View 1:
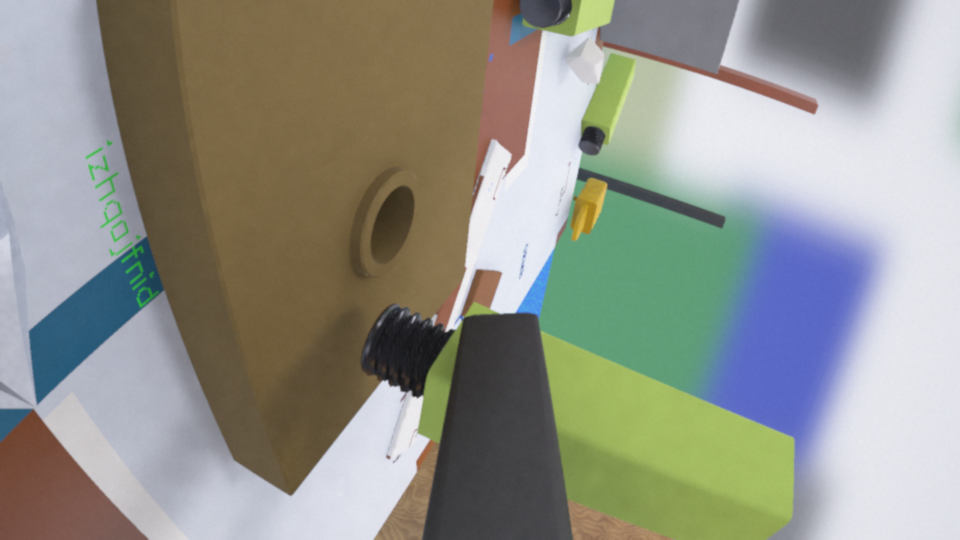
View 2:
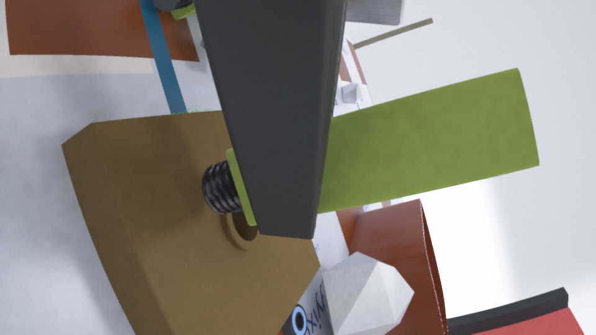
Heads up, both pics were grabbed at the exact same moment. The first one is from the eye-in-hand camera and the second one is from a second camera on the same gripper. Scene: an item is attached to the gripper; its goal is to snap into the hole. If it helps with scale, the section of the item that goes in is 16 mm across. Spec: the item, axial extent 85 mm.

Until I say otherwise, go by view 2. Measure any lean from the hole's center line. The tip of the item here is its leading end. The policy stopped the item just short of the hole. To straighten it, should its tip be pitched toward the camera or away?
Its tip should be pitched toward the camera.
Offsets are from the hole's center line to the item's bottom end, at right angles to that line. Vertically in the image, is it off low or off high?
High
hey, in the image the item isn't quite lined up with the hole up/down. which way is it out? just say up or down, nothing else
up
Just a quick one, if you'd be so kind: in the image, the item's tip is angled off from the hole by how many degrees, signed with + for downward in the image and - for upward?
-3°
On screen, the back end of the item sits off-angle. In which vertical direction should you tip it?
Up
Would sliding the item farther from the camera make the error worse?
No
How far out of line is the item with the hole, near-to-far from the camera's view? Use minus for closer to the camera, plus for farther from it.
-19 mm
